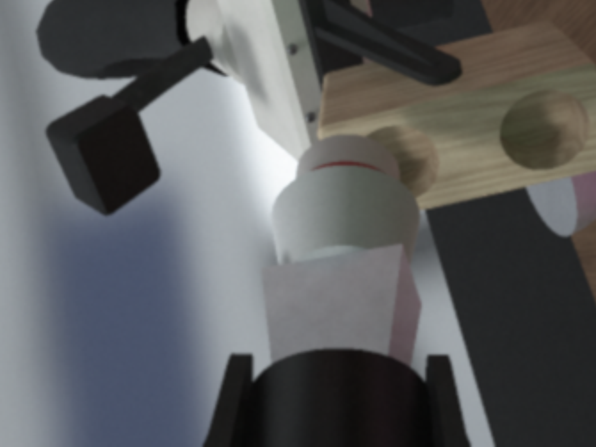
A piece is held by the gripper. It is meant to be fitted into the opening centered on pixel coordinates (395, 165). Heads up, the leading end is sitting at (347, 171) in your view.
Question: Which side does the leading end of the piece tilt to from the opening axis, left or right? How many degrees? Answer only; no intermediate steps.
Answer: right, 1.6 deg

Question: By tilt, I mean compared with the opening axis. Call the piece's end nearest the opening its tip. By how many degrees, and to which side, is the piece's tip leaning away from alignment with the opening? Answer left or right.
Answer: 1.6 degrees, right

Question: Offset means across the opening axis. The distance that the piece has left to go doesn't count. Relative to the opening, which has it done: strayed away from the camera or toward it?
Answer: toward

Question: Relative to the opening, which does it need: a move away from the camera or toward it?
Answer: away

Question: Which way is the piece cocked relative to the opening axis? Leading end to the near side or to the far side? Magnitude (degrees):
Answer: near side, 11.8 deg

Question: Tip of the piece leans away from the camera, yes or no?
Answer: No

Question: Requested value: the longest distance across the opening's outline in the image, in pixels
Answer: 89 px

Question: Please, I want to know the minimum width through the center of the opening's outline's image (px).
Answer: 77 px

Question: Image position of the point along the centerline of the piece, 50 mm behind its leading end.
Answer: (341, 363)

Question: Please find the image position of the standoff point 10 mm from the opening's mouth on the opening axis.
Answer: (397, 183)

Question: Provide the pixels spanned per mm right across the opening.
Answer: 3.1

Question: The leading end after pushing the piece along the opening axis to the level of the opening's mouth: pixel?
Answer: (348, 121)

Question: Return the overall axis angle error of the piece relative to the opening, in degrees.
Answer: 11.9 deg
